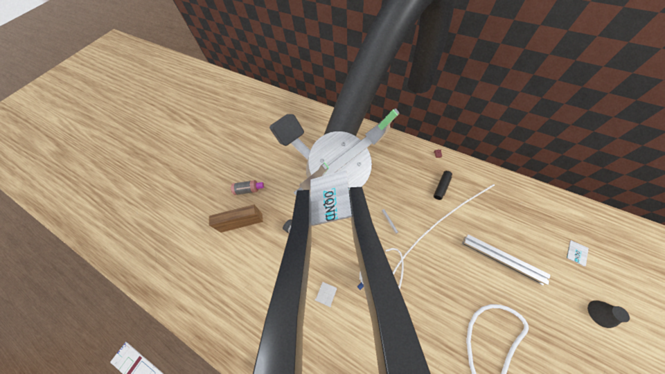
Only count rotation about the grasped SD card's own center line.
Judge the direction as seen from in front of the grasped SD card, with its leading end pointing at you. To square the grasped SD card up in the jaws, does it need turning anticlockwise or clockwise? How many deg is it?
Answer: Anticlockwise, 20 deg
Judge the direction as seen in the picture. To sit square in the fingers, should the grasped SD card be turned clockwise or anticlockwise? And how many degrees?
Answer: Clockwise, 20 deg
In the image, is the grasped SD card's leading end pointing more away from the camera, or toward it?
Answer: Away
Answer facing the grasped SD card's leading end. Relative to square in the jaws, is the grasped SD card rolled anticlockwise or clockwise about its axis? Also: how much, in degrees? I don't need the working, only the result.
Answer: Clockwise, 20 deg
